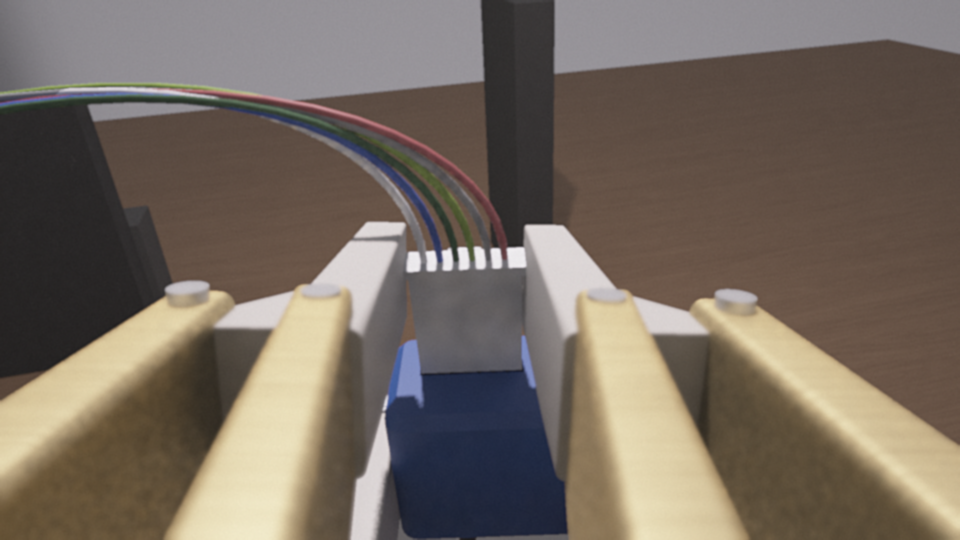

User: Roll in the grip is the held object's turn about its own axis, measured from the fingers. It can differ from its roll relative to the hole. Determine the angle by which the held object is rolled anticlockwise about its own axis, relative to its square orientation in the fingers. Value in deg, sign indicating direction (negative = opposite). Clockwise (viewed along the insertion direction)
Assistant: 0
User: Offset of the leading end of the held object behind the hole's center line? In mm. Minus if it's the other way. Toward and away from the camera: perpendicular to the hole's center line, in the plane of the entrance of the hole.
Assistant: 0
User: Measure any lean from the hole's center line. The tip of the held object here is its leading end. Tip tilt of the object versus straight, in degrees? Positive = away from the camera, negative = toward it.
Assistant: +5°
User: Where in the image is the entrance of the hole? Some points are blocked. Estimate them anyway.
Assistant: (471, 364)
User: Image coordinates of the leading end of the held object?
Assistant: (471, 363)
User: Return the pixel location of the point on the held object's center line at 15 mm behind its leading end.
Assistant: (467, 308)
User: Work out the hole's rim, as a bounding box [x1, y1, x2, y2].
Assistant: [419, 353, 523, 375]
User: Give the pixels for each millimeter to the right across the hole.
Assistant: 4.8
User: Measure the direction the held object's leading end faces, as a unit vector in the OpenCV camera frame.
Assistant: [0.04, 0.80, 0.59]
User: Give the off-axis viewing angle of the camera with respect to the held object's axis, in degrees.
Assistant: 45
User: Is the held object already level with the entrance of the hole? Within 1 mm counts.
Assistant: yes
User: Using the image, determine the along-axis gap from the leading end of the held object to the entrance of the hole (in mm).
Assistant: 0
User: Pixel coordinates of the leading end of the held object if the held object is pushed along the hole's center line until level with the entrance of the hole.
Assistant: (471, 364)
